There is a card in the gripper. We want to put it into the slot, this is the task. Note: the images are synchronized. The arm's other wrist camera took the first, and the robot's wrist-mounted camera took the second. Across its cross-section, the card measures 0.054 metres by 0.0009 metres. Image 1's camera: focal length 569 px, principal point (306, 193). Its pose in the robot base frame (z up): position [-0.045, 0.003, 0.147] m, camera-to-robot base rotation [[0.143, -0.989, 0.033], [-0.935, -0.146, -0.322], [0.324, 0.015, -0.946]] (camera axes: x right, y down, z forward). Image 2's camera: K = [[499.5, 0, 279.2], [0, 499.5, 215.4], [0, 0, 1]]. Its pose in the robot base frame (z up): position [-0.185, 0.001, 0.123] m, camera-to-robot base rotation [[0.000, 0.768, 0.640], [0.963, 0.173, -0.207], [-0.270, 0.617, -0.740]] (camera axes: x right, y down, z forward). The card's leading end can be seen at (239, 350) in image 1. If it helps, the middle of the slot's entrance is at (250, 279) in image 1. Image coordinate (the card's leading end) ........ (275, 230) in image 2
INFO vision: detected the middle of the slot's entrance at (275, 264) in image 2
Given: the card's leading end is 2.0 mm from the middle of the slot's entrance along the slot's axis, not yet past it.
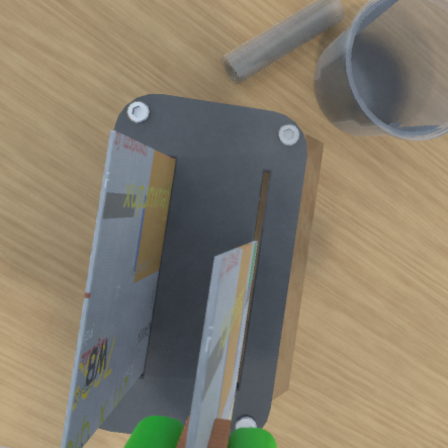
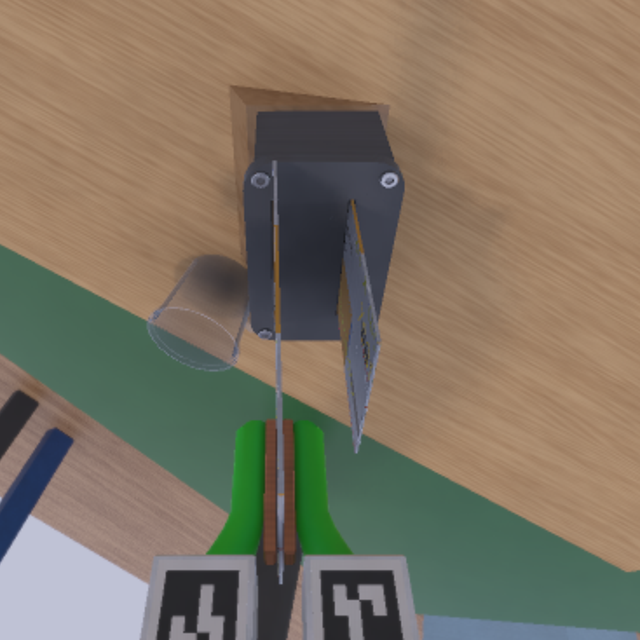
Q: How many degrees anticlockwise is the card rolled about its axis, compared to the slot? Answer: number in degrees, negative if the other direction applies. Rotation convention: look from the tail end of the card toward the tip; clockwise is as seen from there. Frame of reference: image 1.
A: 0

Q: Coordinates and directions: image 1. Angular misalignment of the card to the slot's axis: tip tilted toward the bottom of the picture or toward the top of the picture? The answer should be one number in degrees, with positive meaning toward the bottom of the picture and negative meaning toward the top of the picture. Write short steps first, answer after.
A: Tip at (239, 350)
50 mm back along its center line: (217, 417)
If it were straight, that would be at (219, 429)
The difference has a component of 12.8 px toward the top of the picture
At about 6.4 px/mm, that's 12.8 / 6.4 = 2.0 mm
Its tail end leans asin(2.0 / 50) = 2° that way, so its tip points toward the bottom of the picture
So: 2

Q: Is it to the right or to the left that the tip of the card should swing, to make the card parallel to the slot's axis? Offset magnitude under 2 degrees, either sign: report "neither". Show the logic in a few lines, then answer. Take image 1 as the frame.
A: Tip at (239, 350)
50 mm back along its center line: (217, 417)
If it were straight, that would be at (219, 429)
The difference has a component of 2.3 px to the left
At about 6.38 px/mm, that's 2.3 / 6.38 = 0.4 mm
Its tail end leans asin(0.4 / 50) = 0° that way
So: neither

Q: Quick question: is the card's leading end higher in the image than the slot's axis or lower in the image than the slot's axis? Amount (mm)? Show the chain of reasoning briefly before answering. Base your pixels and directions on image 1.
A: Tip at (239, 350), slot at (250, 279)
Gap along the axis ≈ 2.0 mm
Pushed straight in, it lands at (240, 348)
Its miss has a component of 69.1 px toward the bottom of the picture
Scale that way ≈ 4.03 px/mm
Offset = 69.1 / 4.03 = 17.1 mm
So: 17.1 mm lower
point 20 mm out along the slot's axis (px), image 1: (246, 290)
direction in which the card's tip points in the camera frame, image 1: [-0.05, 0.07, 1.00]
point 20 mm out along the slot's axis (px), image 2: (275, 310)
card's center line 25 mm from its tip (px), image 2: (276, 292)
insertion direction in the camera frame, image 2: [-0.01, -0.64, 0.77]
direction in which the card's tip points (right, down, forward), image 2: [-0.02, -0.67, 0.74]
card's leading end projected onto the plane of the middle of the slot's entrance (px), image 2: (275, 226)

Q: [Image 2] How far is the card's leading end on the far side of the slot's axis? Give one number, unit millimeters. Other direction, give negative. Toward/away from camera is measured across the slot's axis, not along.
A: -17.3

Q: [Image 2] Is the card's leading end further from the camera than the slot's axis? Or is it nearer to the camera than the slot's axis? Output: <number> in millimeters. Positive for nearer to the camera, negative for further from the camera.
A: 17.3

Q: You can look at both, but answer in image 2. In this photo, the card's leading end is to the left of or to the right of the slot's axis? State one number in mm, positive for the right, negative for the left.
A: 0.0
